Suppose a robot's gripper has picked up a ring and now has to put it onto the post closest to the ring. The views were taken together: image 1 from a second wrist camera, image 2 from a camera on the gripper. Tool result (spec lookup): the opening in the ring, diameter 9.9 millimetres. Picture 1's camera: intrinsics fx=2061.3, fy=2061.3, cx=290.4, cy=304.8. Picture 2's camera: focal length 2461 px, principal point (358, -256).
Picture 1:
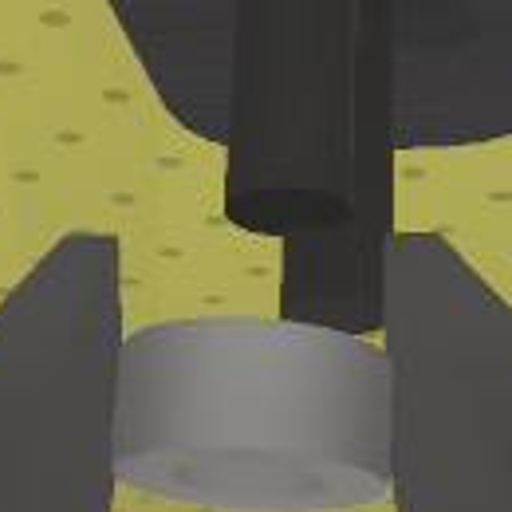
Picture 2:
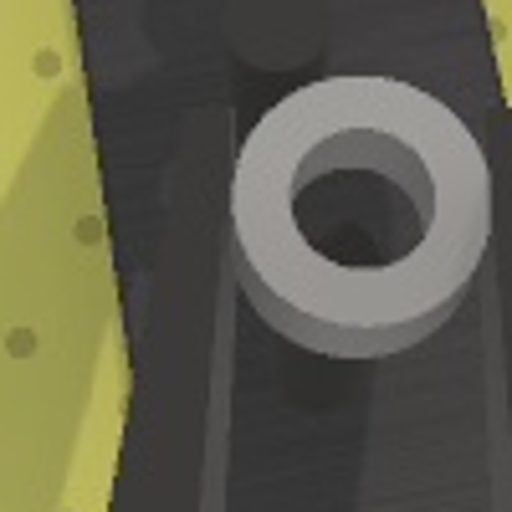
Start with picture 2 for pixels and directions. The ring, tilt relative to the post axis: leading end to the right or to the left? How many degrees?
left, 2°

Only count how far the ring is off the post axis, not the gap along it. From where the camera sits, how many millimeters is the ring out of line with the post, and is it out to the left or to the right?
1.7 mm, to the right

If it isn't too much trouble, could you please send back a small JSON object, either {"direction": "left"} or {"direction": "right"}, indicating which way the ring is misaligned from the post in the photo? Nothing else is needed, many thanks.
{"direction": "right"}

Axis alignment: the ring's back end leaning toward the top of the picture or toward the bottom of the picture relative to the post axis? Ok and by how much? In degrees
up, 3°

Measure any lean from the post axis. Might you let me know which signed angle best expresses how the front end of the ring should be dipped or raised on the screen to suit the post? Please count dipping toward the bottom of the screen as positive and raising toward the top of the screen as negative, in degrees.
-3°
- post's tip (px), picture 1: (288, 213)
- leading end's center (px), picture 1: (257, 357)
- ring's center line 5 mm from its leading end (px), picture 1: (252, 433)
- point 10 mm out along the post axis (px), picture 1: (283, 358)
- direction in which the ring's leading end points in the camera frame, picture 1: [0.07, -0.95, 0.30]
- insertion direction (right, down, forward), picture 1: [0.03, -0.94, 0.35]
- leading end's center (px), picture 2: (353, 235)
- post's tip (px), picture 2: (326, 271)
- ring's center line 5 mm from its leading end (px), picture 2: (359, 212)
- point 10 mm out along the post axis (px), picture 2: (330, 236)
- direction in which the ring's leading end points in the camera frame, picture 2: [-0.08, 0.48, 0.87]
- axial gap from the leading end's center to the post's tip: 9.9 mm
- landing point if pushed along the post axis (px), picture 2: (348, 270)
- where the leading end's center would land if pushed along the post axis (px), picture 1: (262, 213)
